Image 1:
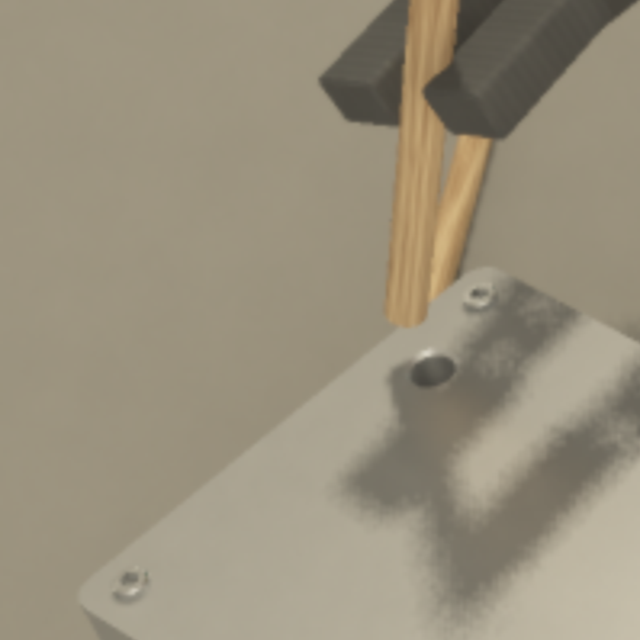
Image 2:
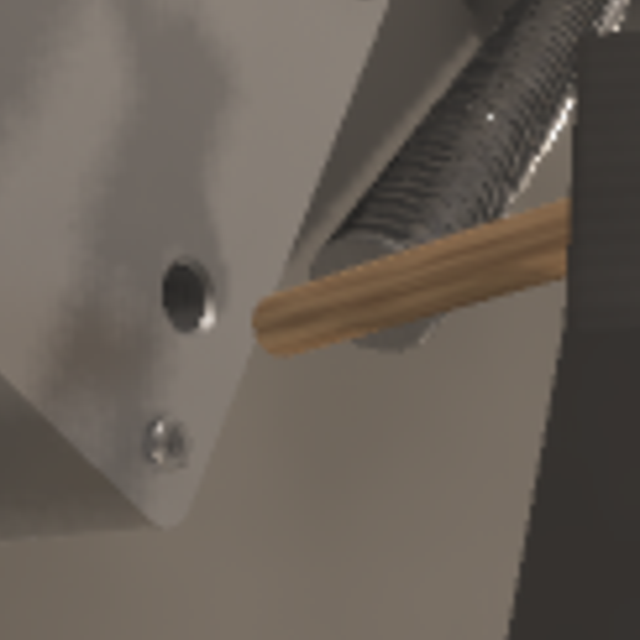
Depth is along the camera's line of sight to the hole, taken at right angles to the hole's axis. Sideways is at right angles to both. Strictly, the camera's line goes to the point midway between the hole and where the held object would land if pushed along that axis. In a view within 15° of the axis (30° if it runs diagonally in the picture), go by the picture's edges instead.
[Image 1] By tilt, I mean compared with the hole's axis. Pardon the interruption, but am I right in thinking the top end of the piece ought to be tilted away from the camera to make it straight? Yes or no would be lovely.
Yes

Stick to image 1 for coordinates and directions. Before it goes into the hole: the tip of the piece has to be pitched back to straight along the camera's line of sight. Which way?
Toward the lens

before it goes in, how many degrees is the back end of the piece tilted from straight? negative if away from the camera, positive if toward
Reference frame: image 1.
+11°

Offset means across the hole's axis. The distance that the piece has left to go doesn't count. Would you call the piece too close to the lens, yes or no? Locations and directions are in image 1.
No

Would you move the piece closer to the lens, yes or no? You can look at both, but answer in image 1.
Yes

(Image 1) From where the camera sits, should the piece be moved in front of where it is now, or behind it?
in front

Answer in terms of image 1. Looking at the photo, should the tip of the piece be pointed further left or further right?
It should be pointed further right.
